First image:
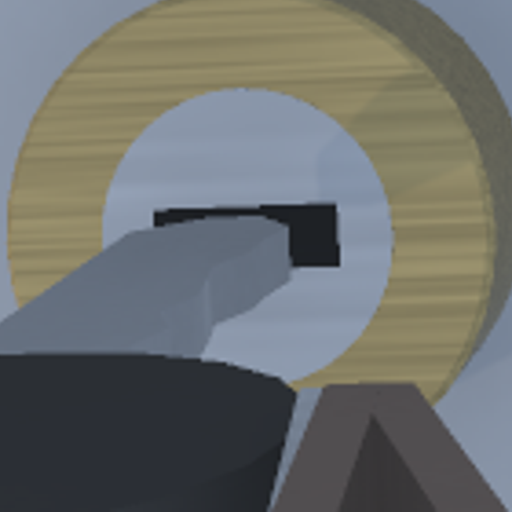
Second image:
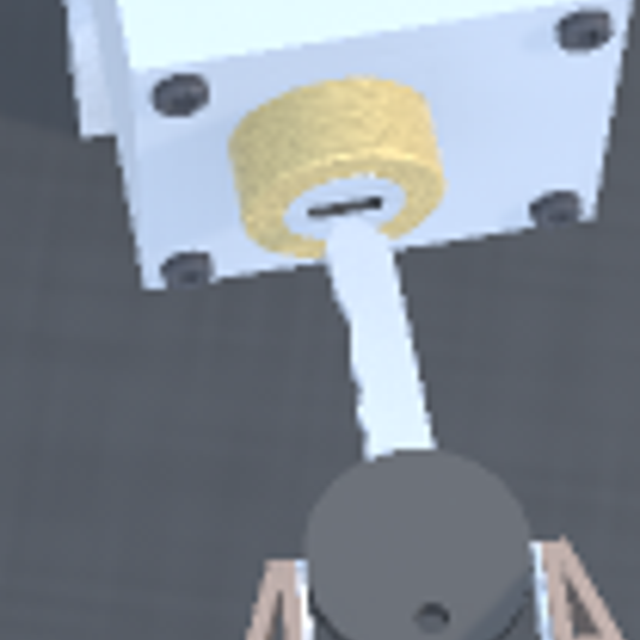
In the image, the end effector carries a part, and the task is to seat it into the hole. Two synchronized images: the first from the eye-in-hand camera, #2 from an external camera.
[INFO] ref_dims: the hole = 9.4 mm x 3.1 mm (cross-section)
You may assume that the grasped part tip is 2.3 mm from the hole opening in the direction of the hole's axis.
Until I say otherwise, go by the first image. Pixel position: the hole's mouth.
[246, 237]

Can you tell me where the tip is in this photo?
[235, 243]

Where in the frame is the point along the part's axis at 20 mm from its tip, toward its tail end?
[119, 336]

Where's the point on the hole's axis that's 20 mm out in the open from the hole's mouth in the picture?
[134, 328]

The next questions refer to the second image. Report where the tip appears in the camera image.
[347, 225]

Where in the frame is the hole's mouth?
[344, 208]

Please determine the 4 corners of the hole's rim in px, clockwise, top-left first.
[306, 207], [383, 195], [382, 208], [306, 220]

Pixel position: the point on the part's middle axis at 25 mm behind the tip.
[387, 412]

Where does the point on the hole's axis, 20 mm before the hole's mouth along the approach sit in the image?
[375, 356]

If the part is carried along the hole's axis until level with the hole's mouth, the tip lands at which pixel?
[344, 208]

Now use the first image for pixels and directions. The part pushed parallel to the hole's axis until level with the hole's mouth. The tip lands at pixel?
[246, 234]

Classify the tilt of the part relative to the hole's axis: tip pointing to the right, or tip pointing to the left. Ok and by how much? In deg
0.1° right
